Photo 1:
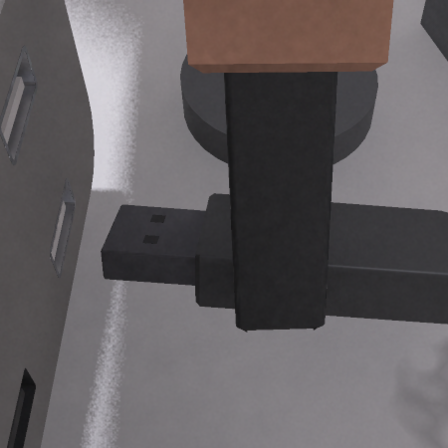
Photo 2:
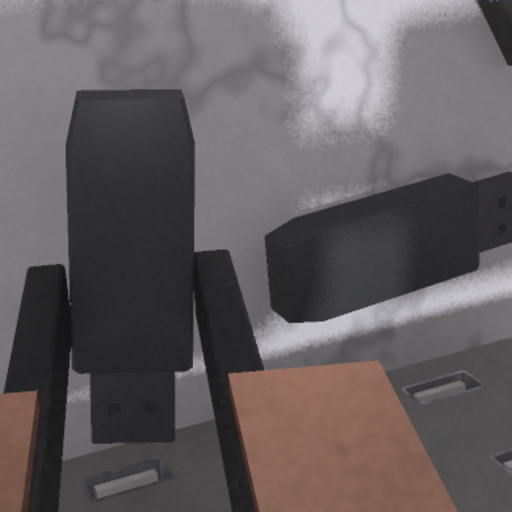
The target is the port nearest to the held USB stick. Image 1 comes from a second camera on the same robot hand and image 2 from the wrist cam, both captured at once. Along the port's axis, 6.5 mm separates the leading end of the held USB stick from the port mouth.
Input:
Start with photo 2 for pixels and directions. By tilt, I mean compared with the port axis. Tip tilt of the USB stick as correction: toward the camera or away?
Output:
As correction, the tip should be tilted 2° away from the camera.
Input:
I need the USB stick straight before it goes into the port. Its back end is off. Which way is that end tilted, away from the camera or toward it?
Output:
Away from the camera.
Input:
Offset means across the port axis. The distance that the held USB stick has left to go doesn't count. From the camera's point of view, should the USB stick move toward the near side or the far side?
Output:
Toward the near side.
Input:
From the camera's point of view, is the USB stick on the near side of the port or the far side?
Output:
The far side.
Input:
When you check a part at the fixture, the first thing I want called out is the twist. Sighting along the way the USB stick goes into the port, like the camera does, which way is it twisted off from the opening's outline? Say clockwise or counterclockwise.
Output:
clockwise
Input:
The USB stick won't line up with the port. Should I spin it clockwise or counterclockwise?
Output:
Spin it 20° counterclockwise.
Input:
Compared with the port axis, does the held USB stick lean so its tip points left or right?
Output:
left
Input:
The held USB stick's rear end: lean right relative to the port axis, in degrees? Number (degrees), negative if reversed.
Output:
3
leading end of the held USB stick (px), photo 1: [112, 240]
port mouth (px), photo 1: [63, 227]
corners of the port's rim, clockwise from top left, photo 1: [66, 180], [74, 203], [59, 275], [50, 253]
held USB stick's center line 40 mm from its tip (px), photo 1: [411, 262]
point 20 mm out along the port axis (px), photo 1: [214, 230]
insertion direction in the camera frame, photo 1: [-1.00, -0.02, -0.04]
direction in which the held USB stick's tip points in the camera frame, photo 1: [-1.00, -0.07, -0.03]
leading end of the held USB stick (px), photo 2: [132, 435]
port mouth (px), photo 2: [127, 478]
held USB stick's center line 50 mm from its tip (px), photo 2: [129, 97]
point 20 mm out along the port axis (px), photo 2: [120, 357]
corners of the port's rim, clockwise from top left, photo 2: [82, 480], [159, 458], [172, 476], [93, 500]
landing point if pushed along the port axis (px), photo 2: [135, 473]
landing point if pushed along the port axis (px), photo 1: [62, 239]
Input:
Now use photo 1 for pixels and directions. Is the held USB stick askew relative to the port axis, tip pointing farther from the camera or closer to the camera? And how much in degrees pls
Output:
farther, 1 deg
